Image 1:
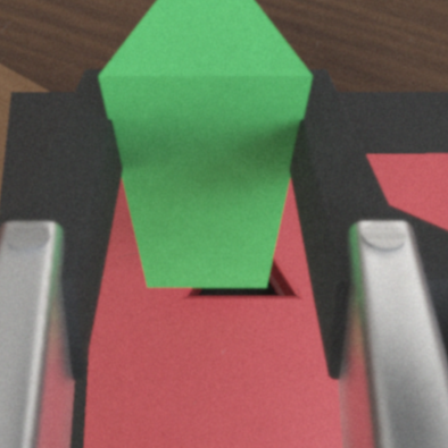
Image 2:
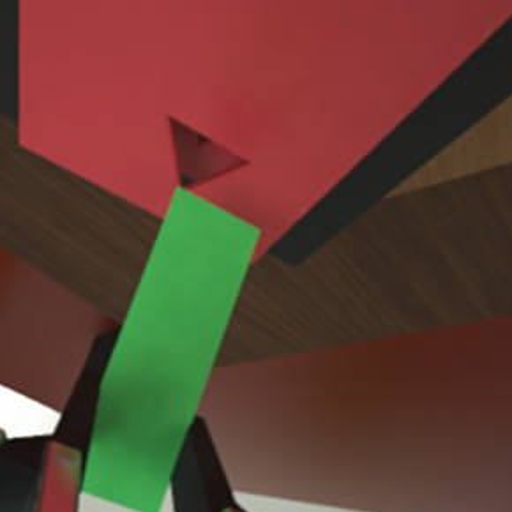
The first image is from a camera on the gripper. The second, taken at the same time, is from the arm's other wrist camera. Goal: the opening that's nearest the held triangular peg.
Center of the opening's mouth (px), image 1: (241, 263)

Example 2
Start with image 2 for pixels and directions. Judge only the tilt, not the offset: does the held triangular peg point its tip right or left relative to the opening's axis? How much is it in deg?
Right, 1.1 deg
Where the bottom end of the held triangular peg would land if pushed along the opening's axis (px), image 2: (226, 171)
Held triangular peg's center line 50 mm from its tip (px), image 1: (206, 162)
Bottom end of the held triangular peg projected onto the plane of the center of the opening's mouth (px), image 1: (206, 271)
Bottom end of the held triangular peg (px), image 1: (206, 254)
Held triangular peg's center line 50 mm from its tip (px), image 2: (154, 368)

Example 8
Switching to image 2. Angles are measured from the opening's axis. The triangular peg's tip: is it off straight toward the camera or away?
Toward, by 7.1°.

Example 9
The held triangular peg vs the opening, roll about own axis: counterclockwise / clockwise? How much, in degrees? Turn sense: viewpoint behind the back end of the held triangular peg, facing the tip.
0.0 deg
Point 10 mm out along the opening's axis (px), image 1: (243, 255)
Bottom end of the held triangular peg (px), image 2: (209, 222)
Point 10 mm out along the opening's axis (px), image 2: (189, 186)
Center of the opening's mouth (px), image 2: (198, 162)
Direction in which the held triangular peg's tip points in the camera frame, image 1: [0.00, 0.49, 0.87]
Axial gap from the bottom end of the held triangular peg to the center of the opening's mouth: 20.4 mm
